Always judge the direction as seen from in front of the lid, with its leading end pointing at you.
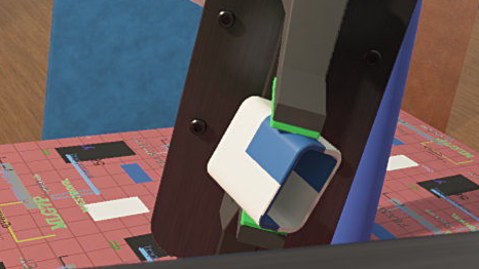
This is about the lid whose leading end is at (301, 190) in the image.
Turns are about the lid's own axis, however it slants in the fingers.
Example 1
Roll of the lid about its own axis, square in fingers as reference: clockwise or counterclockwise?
clockwise

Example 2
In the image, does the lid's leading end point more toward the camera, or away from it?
toward

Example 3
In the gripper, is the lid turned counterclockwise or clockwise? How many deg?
clockwise, 18°
